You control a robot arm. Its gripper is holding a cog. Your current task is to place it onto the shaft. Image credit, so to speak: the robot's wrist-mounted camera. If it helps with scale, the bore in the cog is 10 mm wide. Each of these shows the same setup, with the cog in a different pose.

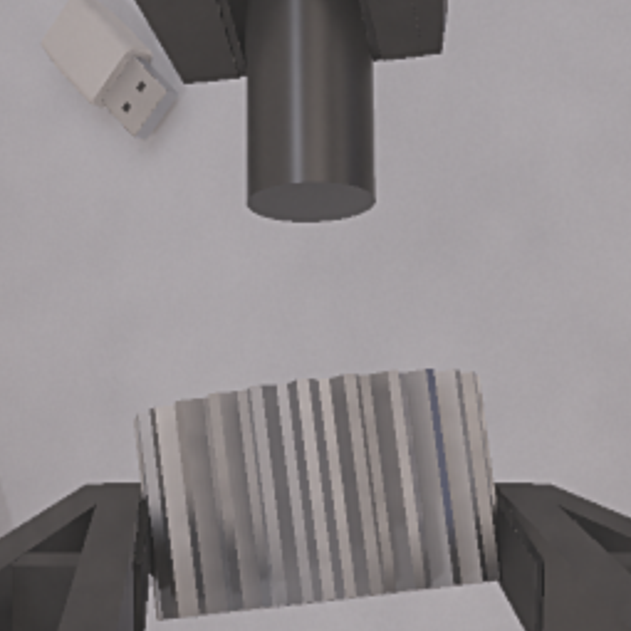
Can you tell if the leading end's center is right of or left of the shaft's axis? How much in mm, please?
Left, 0.6 mm
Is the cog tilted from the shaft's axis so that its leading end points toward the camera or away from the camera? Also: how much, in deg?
Toward, 6.4°
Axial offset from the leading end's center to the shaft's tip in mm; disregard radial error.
12.4 mm

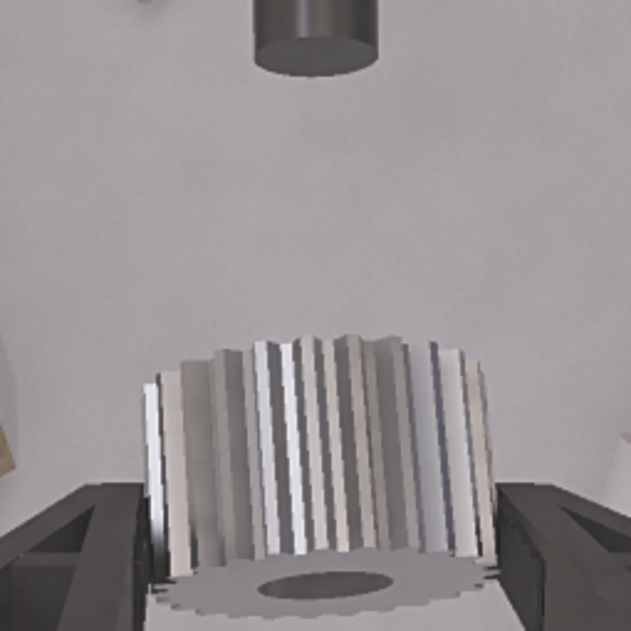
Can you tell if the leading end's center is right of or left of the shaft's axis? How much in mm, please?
Left, 0.5 mm
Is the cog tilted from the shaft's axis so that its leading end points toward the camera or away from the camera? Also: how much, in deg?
Away, 7.7°
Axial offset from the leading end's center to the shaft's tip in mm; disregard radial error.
23.4 mm

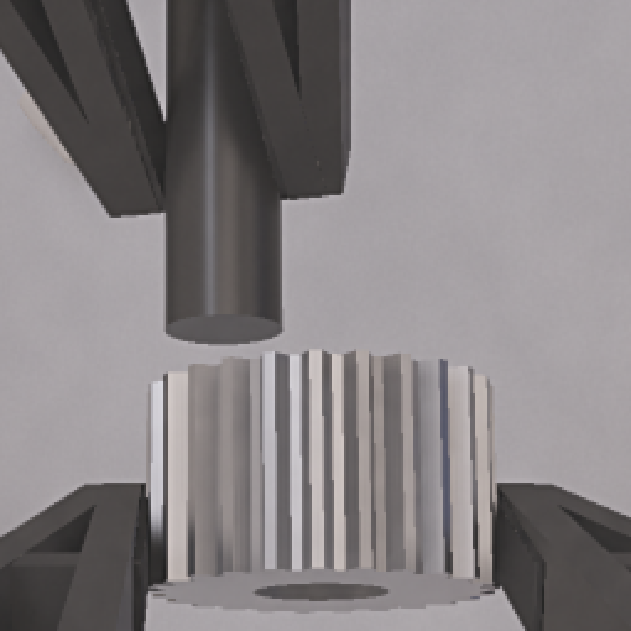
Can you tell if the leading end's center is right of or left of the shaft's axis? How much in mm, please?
Right, 7.2 mm
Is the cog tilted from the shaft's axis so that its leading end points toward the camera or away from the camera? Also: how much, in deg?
0.0°
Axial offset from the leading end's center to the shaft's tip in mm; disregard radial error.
6.1 mm

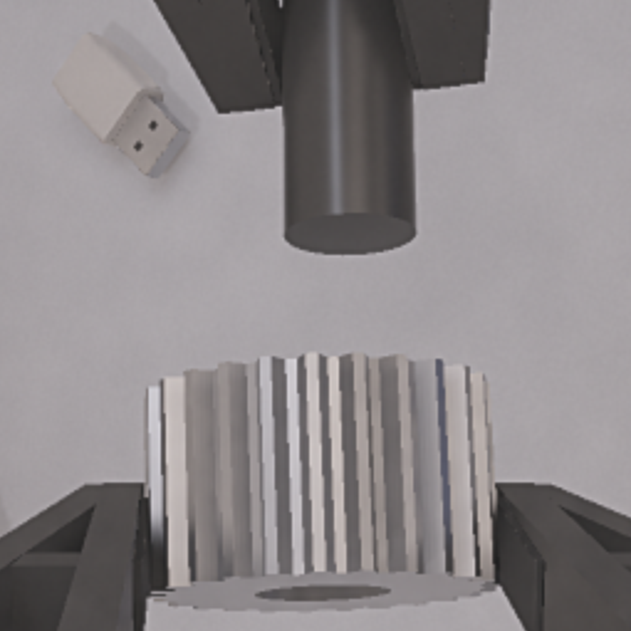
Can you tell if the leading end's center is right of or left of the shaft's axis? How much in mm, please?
Left, 2.7 mm
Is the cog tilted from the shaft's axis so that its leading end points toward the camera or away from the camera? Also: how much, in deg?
Toward, 1.7°
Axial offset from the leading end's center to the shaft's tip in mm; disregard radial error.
8.1 mm

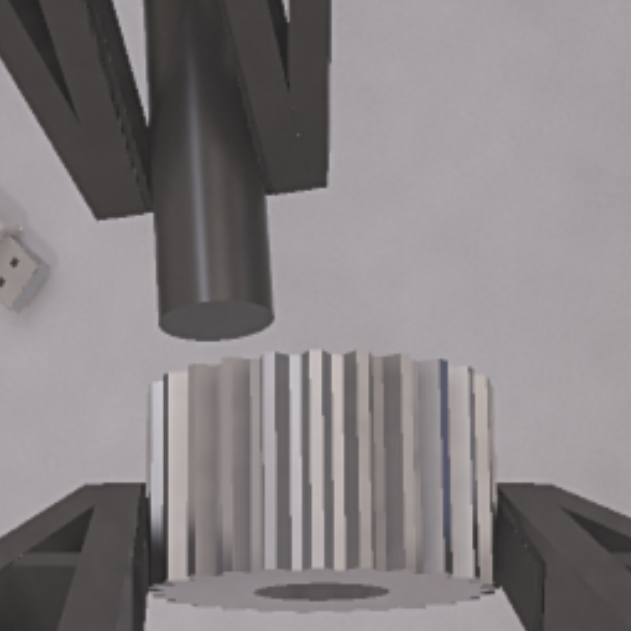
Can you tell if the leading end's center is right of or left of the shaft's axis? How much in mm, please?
Right, 7.5 mm
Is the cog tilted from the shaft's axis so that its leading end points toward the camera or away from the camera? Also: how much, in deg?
Toward, 4.9°
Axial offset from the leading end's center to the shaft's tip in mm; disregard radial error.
8.4 mm

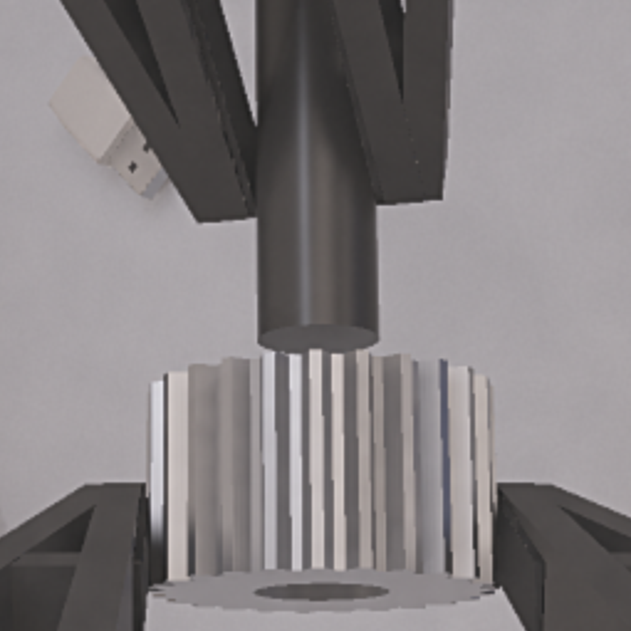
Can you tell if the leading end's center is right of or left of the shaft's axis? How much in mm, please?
0.0 mm
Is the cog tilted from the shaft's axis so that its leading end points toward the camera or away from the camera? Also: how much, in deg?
0.0°
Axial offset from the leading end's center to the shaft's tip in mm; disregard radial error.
4.0 mm

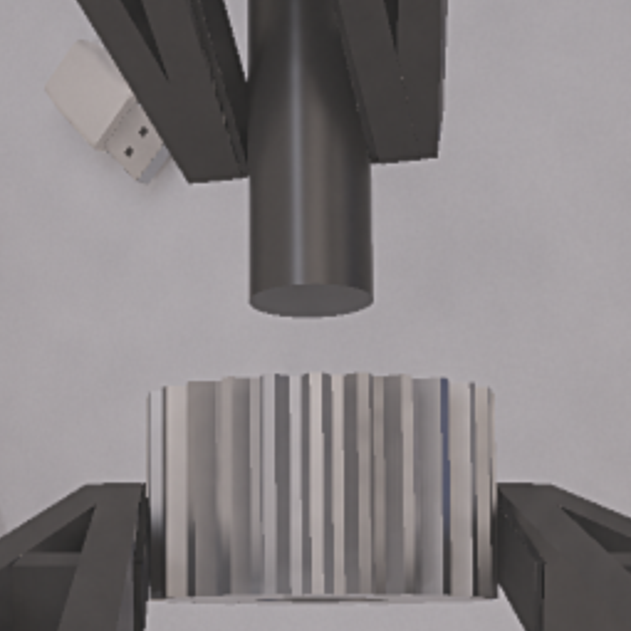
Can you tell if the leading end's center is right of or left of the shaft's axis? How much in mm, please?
Right, 0.5 mm
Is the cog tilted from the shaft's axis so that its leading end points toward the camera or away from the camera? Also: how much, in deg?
Toward, 5.4°
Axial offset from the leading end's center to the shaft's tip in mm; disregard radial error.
6.6 mm
